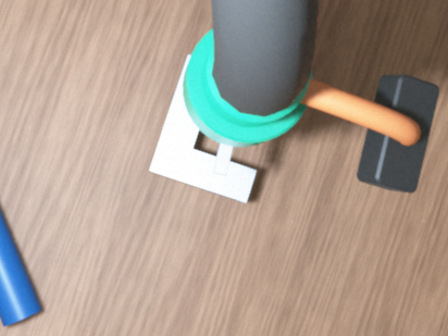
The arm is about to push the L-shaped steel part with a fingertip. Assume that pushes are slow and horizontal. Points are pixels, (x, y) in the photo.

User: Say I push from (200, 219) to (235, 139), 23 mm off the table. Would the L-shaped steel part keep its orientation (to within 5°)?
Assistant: No.
